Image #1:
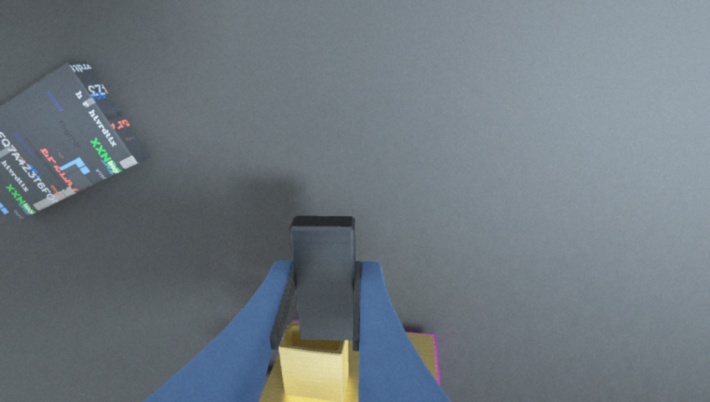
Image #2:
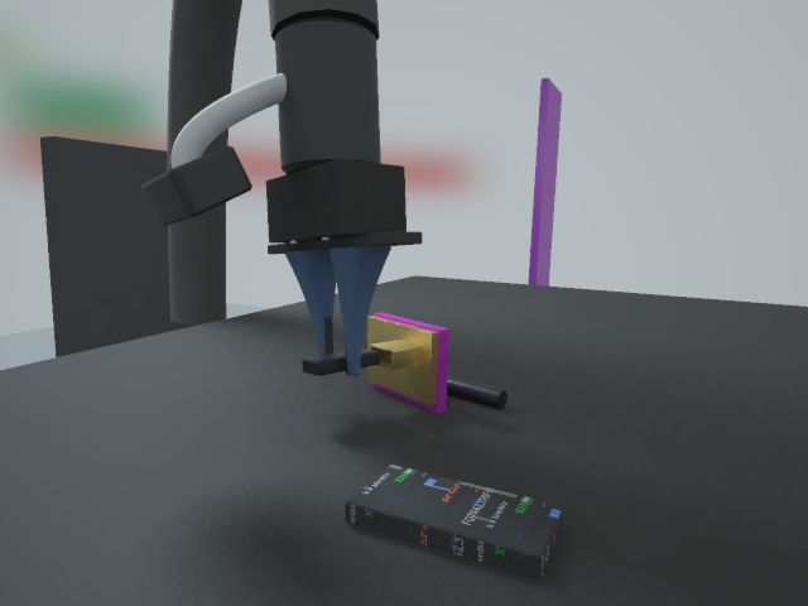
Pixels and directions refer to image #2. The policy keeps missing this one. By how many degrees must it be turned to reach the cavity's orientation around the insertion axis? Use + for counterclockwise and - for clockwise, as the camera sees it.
-7°

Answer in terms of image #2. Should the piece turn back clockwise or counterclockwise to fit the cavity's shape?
clockwise

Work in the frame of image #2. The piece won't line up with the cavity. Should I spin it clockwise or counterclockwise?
Spin it 7° clockwise.

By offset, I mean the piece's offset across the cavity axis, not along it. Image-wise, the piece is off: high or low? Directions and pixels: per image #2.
High

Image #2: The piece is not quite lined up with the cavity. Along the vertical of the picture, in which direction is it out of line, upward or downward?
Upward

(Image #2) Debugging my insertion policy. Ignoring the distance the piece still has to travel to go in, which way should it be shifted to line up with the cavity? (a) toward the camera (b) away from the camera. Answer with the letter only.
a

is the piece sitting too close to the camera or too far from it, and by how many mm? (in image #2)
too far from the camera, 5.1 mm

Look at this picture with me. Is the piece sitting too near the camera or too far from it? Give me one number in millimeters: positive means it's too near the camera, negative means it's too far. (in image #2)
-5.1 mm
